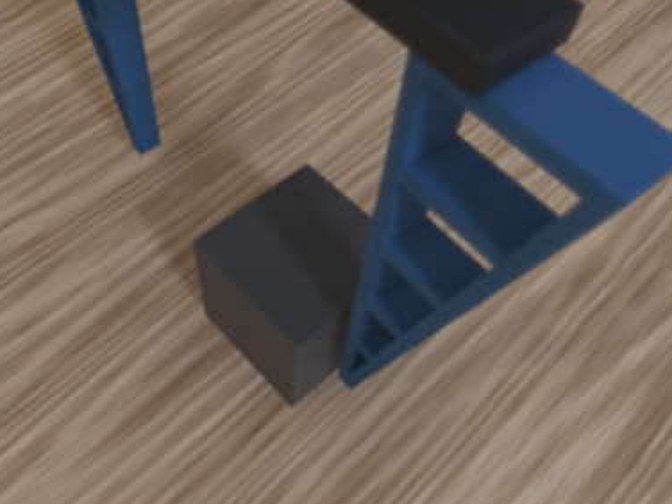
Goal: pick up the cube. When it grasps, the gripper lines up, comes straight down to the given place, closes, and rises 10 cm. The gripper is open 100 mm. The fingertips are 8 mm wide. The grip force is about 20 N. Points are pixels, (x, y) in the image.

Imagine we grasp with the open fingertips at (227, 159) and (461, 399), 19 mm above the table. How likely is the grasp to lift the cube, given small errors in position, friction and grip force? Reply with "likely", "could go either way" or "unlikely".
likely
